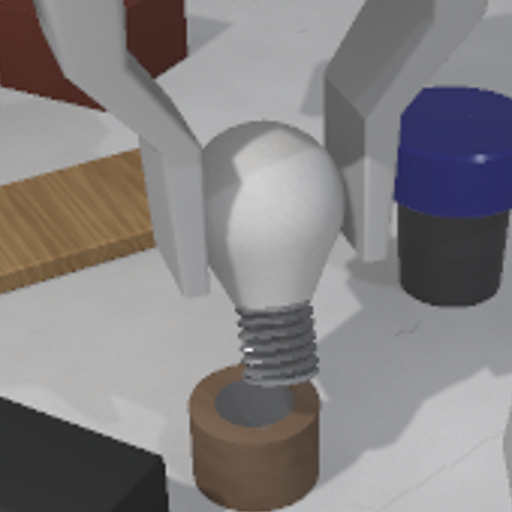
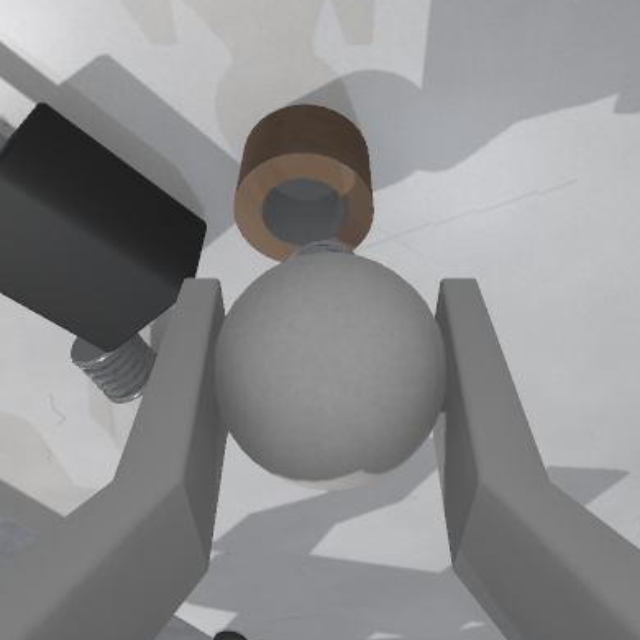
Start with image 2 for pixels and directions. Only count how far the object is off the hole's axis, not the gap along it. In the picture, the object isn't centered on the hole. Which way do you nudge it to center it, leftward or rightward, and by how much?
Leftward, 3.5 mm
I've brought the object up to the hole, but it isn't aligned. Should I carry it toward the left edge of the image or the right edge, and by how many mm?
The left edge, 3.5 mm
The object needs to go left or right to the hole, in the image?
Left
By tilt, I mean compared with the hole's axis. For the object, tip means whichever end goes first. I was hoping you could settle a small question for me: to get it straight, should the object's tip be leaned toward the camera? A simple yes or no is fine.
Yes
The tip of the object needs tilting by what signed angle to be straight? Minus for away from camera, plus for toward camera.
+22°
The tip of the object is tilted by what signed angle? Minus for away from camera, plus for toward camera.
-22°
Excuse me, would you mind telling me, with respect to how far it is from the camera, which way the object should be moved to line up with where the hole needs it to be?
Nearer the camera
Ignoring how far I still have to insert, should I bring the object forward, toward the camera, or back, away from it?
I should bring it forward.
